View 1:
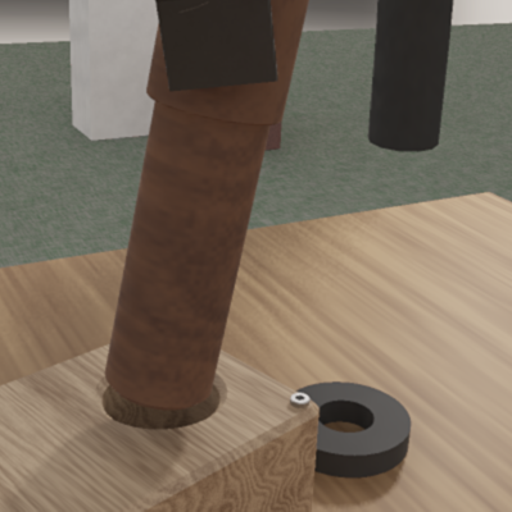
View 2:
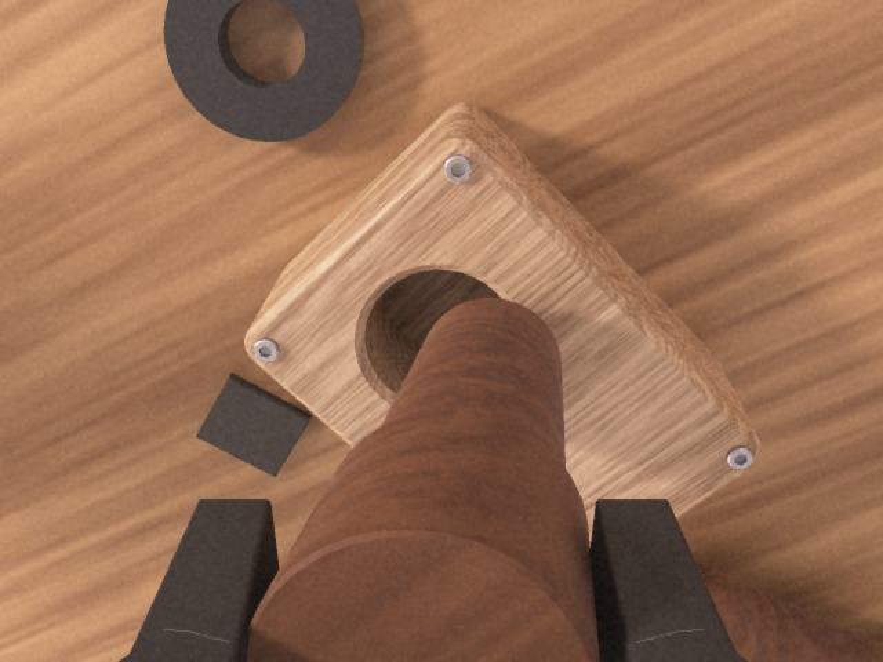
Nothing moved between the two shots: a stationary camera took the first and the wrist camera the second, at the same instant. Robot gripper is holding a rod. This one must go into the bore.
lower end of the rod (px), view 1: (157, 385)
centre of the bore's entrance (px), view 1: (161, 391)
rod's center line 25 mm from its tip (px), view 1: (175, 299)
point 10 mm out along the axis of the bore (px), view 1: (161, 360)
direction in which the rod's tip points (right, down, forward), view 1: [-0.21, 0.94, 0.27]
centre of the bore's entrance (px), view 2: (440, 345)
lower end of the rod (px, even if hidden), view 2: (491, 364)
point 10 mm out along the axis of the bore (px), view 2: (437, 365)
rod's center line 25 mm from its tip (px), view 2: (482, 403)
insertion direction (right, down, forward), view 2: [0.06, -0.41, 0.91]
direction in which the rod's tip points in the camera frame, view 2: [0.12, -0.24, 0.96]
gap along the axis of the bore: 8.7 mm
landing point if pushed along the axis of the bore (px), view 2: (491, 346)
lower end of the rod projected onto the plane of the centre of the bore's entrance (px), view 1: (157, 413)

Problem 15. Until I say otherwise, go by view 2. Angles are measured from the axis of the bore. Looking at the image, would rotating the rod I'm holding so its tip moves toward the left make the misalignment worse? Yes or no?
No

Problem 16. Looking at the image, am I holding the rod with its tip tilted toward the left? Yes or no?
No

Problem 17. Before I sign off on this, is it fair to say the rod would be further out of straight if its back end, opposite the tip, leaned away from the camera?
No

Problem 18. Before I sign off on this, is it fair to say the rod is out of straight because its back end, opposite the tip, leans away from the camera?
No

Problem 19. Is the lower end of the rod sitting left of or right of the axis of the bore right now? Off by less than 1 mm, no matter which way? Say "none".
right
